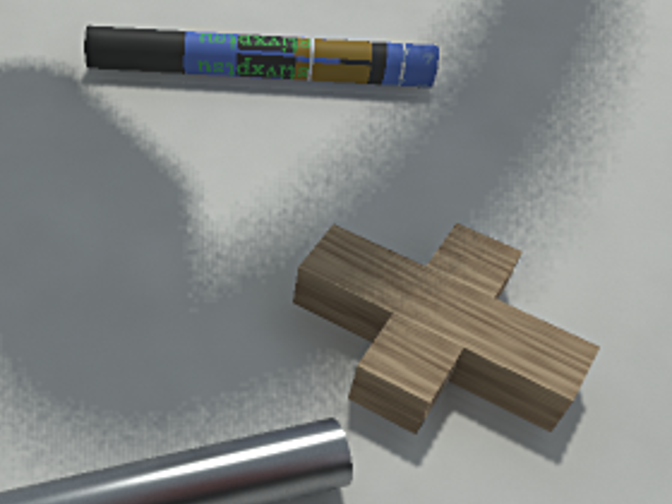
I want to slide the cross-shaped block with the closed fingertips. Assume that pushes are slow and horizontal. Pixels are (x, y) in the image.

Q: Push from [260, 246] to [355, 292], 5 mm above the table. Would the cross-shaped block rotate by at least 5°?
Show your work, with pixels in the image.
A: In the image, it goes mostly right.
The center of mass is at [437, 323]. Projected to the push's height, it's at [434, 330].
The push's line passes through the center of mass.
Pushing right, through the center of mass, slides it with almost no turn.
Answer: No
